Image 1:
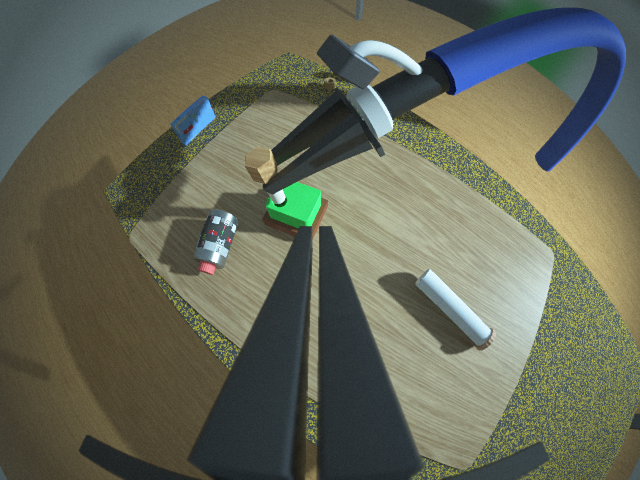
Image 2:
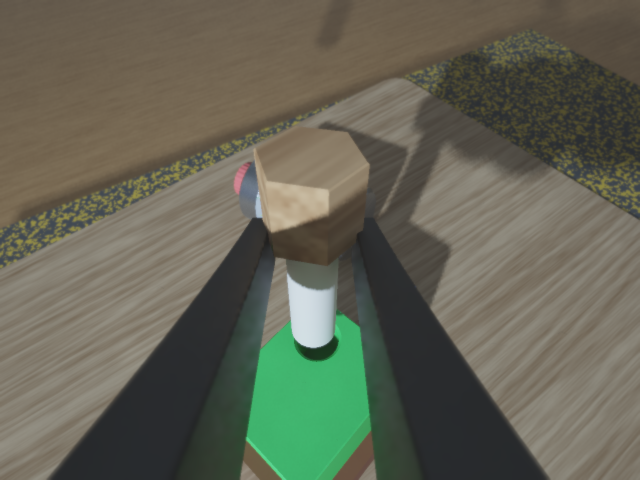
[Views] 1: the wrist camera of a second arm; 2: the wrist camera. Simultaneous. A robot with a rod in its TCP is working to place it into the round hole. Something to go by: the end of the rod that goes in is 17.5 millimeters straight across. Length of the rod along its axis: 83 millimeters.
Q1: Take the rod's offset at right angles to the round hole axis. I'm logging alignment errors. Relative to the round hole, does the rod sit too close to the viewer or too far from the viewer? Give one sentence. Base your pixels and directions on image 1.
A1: It sits too close to the viewer.

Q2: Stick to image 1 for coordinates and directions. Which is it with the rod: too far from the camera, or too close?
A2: Too close to the camera, 1.1 mm.

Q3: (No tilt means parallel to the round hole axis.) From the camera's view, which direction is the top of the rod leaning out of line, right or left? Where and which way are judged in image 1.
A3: Left

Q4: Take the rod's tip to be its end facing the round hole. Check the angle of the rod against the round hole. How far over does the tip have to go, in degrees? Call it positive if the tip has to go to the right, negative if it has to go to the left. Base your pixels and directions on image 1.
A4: -7°

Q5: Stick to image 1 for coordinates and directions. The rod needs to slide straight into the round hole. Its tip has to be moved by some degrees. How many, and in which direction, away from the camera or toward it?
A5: 3 degrees, away from the camera.

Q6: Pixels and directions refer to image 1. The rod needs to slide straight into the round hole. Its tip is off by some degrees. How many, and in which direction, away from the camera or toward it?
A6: 3 degrees, toward the camera.

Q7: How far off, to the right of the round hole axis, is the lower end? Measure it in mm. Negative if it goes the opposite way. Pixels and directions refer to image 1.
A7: -0.4

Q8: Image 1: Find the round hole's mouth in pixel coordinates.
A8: (279, 200)

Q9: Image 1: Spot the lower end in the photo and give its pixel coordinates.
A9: (278, 198)

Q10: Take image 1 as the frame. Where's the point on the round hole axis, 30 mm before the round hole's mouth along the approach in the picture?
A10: (276, 188)

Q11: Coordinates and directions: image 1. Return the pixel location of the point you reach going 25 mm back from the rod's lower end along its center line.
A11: (273, 187)

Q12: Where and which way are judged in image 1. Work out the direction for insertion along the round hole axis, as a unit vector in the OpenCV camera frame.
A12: [0.00, 0.35, 0.94]

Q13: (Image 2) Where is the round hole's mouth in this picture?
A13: (317, 338)

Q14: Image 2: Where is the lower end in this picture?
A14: (313, 328)

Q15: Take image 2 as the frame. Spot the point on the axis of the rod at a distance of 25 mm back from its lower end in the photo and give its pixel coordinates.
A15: (312, 289)

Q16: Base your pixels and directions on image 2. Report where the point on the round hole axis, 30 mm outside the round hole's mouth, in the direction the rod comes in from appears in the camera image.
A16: (312, 303)

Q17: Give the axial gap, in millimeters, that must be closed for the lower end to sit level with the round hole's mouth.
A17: 9.0 mm

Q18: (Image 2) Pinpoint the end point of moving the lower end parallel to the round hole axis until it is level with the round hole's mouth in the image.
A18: (315, 337)

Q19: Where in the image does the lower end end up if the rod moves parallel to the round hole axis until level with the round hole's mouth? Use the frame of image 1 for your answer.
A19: (279, 201)
